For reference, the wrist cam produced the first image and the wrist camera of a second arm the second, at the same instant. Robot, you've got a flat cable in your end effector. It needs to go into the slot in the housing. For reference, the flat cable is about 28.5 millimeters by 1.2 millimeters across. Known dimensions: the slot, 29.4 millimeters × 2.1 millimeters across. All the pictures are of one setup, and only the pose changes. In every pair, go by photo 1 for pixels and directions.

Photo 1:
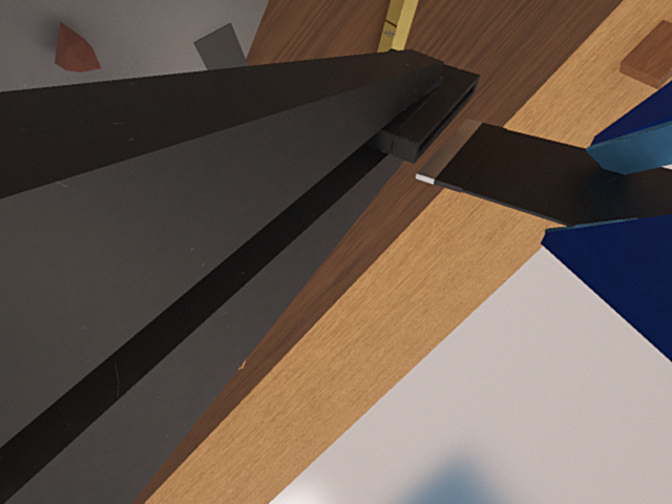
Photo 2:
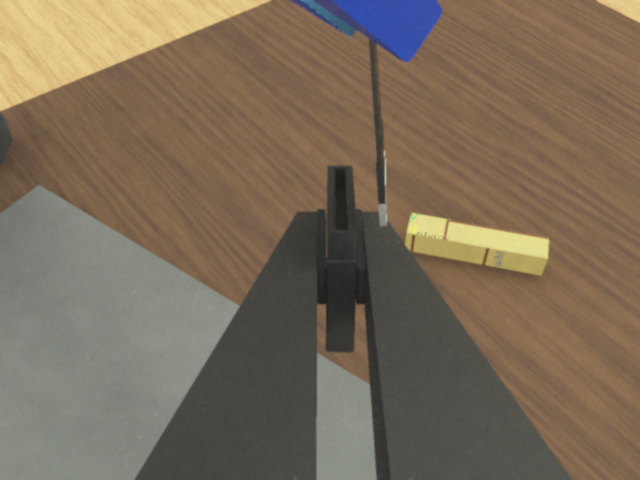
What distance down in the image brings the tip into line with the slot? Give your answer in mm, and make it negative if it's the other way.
-6.3
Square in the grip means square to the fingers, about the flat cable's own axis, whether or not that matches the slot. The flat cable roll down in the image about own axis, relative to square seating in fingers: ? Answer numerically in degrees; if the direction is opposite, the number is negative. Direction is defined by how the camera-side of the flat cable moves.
-24
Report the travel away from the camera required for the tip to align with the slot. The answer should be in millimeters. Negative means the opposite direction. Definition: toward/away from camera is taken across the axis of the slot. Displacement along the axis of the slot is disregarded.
-4.6
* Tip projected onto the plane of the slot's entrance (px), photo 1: (442, 145)

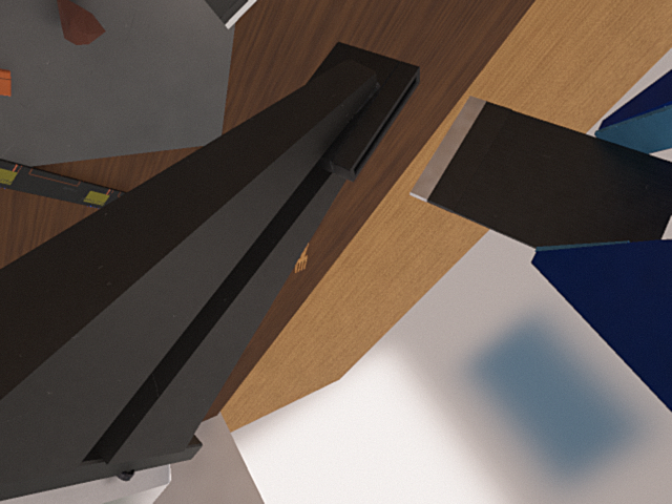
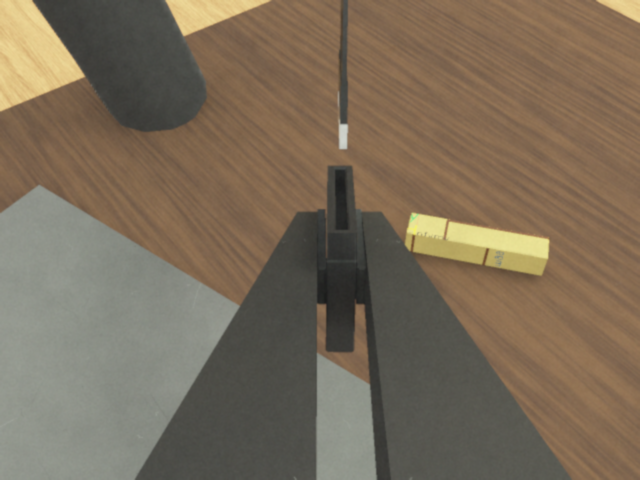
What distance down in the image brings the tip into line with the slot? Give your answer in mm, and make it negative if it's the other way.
0.0
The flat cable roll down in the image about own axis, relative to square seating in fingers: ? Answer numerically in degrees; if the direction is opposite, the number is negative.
0
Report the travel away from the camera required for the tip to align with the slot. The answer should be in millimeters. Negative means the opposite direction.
0.0
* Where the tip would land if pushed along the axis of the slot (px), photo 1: (387, 123)

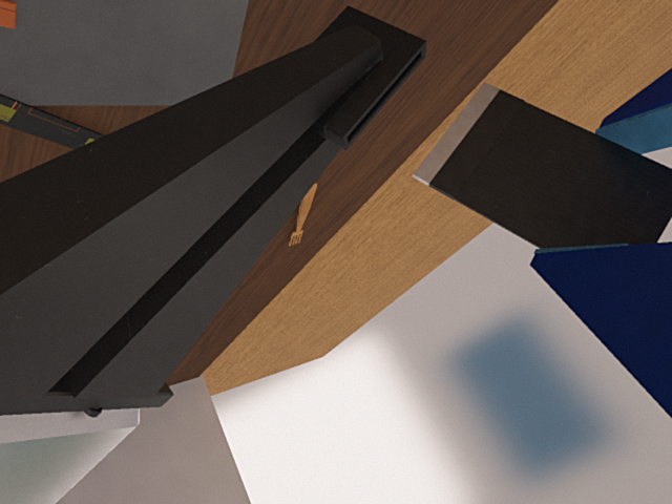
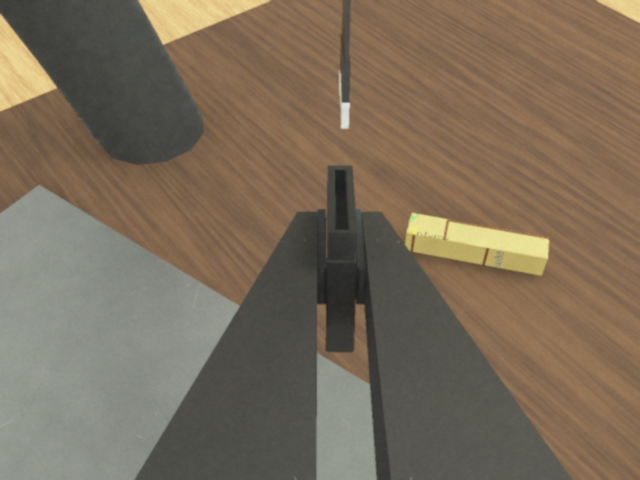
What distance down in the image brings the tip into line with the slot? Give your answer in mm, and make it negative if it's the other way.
-0.1
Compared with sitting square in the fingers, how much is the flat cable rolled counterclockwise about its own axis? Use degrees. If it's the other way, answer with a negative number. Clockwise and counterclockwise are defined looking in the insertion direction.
0
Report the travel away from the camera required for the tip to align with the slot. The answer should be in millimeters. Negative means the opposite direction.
-0.2
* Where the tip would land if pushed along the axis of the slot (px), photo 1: (386, 95)

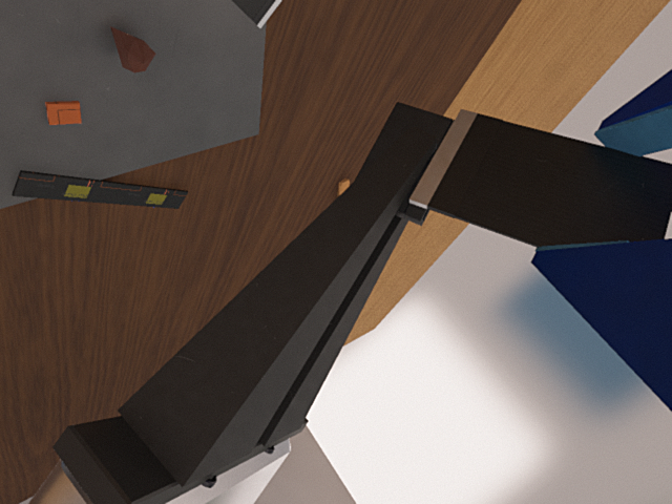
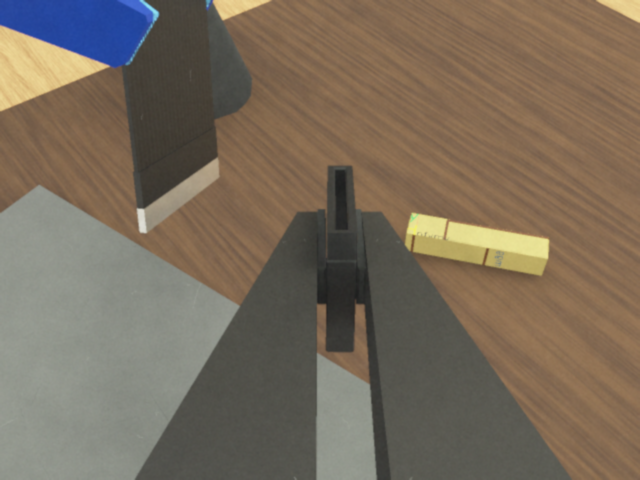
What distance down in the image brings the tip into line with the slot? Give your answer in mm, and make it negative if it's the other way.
4.3
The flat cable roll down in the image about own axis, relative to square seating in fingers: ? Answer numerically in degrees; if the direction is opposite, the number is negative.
-6
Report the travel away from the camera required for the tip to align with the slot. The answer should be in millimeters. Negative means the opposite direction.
28.3
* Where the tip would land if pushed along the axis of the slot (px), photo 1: (430, 151)

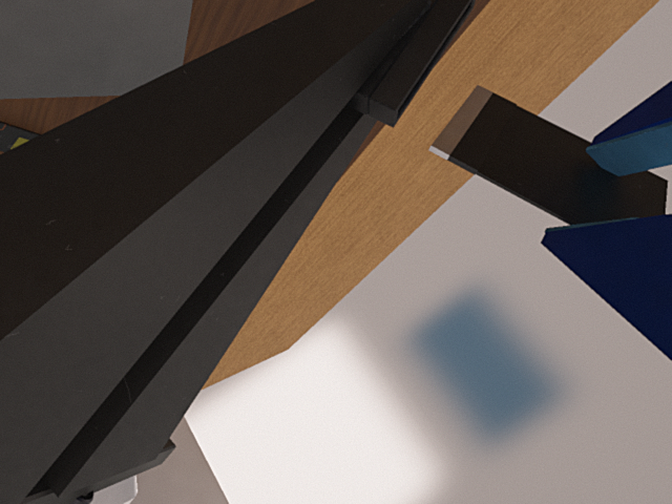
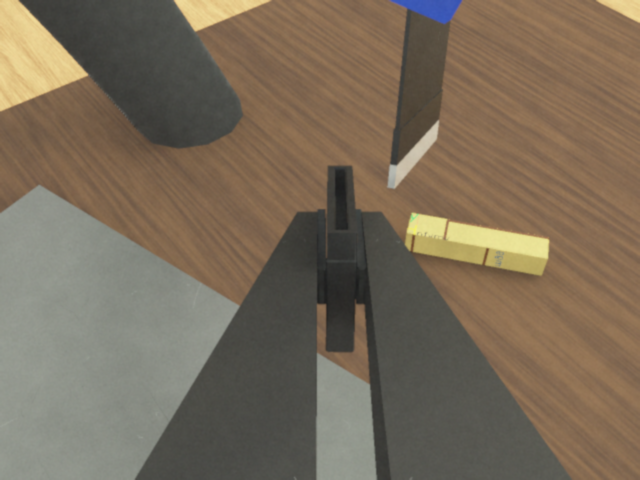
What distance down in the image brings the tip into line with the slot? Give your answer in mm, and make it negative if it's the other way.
-8.4
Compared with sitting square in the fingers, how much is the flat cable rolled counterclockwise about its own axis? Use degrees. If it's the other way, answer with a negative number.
-22
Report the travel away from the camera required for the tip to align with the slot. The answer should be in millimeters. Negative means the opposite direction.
-10.2
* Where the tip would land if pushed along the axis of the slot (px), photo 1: (427, 101)
